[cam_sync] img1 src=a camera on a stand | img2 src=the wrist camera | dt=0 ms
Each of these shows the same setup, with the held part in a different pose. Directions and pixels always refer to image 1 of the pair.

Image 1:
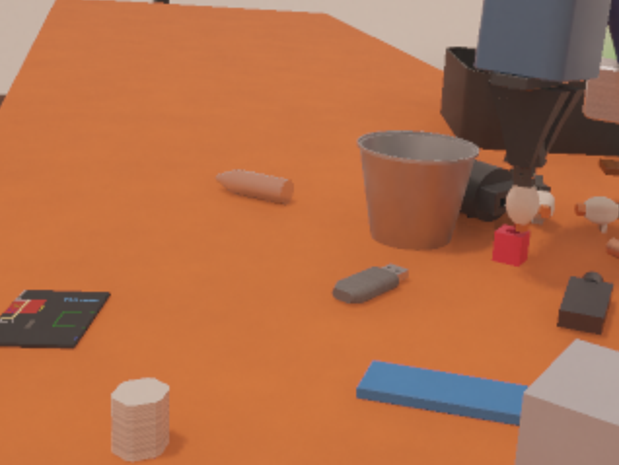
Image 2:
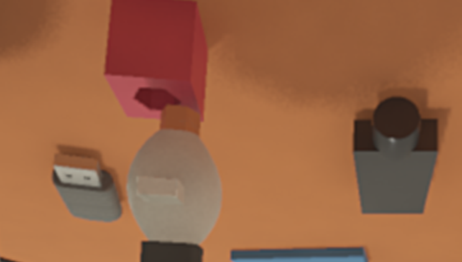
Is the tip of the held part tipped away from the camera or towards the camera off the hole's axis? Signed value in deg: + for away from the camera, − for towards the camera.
+6.9

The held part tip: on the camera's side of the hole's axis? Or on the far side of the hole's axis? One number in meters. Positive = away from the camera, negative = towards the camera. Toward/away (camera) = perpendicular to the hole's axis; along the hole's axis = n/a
-0.0019
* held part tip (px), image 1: (521, 229)
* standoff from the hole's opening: 0.0021 m

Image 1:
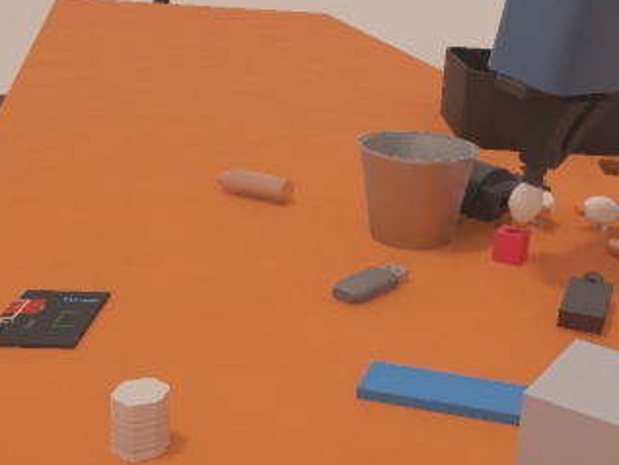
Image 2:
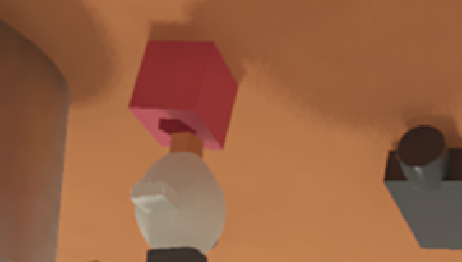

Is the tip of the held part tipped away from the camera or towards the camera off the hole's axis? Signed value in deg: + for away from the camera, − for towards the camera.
+3.4

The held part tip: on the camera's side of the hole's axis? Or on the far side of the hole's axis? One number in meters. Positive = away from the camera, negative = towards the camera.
-0.0011
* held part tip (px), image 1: (518, 227)
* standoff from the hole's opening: 0.0028 m

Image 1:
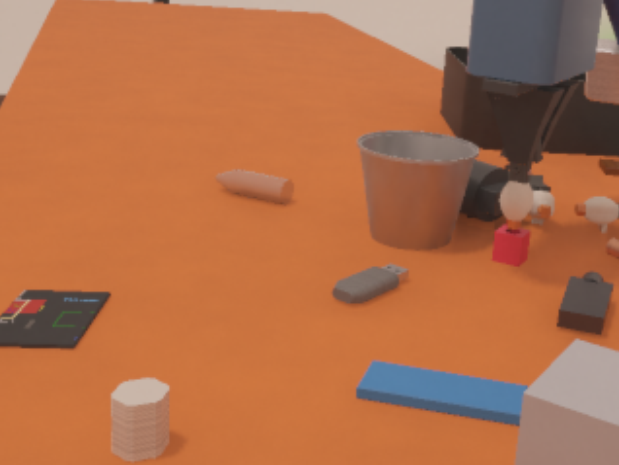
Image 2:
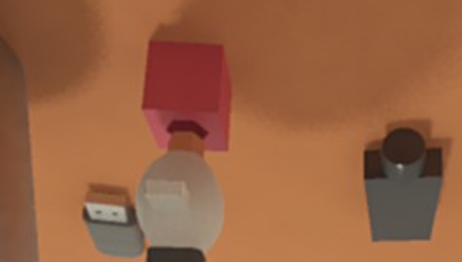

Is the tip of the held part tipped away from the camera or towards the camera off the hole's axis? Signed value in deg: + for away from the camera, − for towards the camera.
0.0

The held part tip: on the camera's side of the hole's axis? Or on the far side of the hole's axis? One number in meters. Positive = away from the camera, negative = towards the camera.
0.0000
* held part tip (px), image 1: (513, 227)
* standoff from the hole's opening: 0.0023 m
